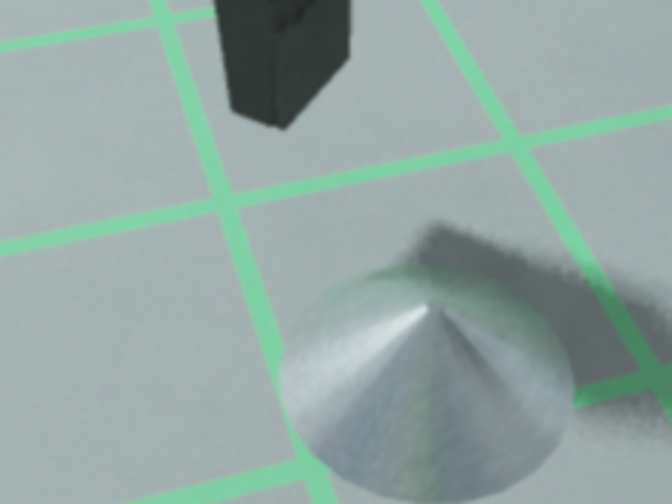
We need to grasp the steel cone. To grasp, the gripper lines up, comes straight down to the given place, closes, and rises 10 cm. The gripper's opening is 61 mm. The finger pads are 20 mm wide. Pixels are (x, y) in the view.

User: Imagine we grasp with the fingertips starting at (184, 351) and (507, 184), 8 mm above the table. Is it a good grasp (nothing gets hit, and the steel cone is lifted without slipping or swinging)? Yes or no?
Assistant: No
